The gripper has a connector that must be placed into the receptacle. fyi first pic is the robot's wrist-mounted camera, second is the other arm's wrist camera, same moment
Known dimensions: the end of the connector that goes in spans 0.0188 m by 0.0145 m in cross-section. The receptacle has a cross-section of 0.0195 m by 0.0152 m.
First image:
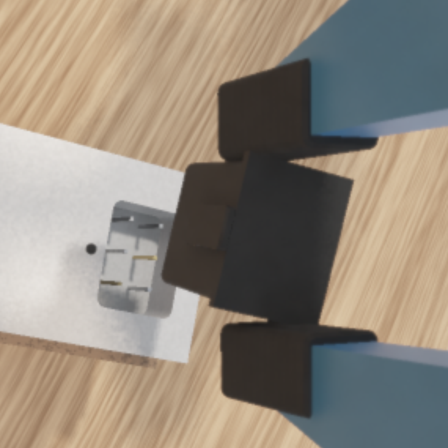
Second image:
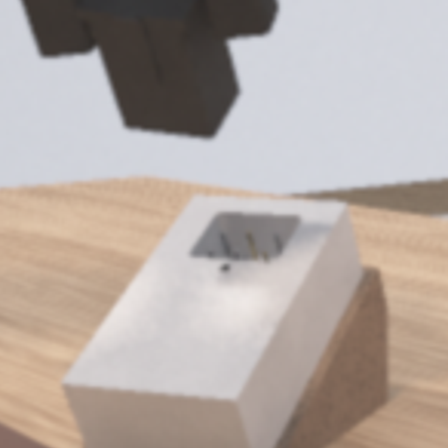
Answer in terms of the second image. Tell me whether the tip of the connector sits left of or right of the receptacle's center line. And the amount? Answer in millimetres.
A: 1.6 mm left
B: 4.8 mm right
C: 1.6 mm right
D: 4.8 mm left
D
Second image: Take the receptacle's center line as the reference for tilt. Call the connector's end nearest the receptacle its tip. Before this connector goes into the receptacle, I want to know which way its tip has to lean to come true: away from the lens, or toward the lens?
Toward the lens
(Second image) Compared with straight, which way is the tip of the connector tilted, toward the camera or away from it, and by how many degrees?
Away from the camera, 11°
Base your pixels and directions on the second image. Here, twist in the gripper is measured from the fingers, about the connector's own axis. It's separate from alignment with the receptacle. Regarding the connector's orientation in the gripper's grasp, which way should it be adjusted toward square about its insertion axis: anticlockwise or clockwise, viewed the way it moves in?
Anticlockwise
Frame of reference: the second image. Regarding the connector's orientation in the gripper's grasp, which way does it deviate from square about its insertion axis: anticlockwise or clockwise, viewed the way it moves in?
Clockwise
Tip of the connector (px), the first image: (216, 232)
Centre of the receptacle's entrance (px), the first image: (143, 260)
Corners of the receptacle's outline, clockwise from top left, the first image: (114, 198), (188, 216), (170, 320), (95, 305)
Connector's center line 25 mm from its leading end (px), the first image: (274, 241)
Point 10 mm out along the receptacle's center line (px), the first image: (166, 260)
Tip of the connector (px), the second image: (183, 109)
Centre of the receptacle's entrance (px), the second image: (245, 236)
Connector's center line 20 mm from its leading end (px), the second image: (158, 26)
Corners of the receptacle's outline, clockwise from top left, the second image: (217, 211), (304, 215), (276, 262), (186, 257)
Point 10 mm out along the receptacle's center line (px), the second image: (234, 195)
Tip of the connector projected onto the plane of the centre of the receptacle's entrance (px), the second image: (222, 242)
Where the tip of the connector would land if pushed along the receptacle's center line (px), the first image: (135, 235)
